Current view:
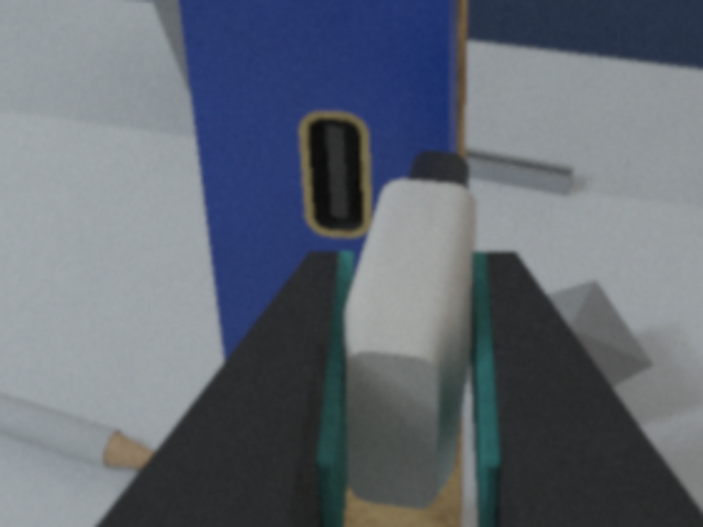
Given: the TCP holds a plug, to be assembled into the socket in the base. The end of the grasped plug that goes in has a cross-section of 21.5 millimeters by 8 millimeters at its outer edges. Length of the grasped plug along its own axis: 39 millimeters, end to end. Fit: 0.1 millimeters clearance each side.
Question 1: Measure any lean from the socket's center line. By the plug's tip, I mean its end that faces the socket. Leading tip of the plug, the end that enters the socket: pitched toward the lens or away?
Away

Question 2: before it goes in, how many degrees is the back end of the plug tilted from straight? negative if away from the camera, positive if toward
+4.7°

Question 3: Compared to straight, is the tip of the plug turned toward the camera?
No

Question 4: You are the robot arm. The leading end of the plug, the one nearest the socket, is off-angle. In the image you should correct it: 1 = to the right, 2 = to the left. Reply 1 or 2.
2

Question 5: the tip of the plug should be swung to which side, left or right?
left

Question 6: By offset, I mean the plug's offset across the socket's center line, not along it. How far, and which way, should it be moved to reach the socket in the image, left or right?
16.0 mm left

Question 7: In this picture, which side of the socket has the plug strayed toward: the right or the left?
It has strayed toward the right.

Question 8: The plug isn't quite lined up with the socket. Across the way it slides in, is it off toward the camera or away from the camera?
toward
